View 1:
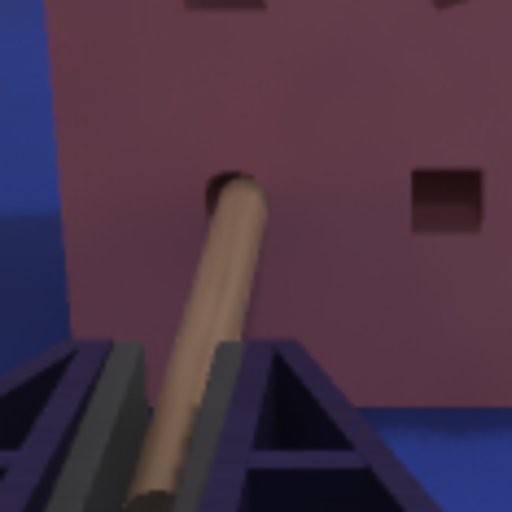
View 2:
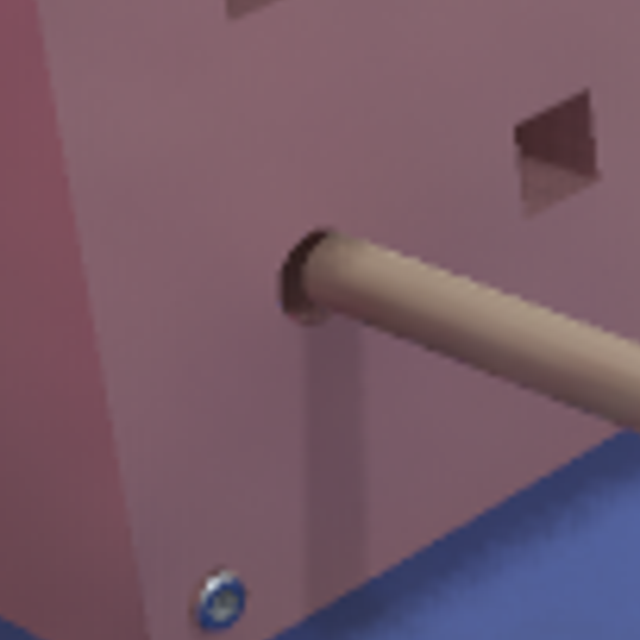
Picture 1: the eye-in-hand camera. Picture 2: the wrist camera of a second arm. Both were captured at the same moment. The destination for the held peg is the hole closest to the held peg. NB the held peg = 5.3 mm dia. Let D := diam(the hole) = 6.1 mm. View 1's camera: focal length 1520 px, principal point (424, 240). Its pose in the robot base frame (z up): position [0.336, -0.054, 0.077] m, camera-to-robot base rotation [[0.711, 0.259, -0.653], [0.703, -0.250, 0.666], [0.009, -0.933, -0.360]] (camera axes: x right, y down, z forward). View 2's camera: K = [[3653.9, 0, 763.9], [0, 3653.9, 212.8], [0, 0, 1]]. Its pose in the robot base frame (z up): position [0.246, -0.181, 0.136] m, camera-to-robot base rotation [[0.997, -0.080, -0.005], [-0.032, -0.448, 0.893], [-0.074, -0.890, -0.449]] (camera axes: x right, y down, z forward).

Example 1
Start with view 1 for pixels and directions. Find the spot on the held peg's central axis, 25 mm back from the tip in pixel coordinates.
(220, 291)
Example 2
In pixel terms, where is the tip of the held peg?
(244, 201)
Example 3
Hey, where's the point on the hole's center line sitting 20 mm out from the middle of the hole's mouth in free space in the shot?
(211, 271)
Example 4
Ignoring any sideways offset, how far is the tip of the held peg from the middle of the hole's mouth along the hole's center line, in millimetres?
0 mm
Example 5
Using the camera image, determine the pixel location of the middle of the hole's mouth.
(232, 201)
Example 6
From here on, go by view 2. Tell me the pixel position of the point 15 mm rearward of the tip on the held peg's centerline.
(484, 329)
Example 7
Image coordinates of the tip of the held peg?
(332, 270)
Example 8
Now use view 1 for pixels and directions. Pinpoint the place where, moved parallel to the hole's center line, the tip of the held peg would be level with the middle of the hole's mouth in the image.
(244, 200)
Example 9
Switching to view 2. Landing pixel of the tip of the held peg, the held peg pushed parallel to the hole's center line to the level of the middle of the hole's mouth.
(331, 269)
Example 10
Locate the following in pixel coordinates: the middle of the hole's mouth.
(317, 277)
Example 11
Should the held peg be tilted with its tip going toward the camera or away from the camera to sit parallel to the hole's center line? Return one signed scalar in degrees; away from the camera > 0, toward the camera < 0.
0
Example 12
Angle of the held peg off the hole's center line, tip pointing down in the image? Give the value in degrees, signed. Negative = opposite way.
1
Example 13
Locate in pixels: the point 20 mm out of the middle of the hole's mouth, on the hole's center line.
(520, 360)
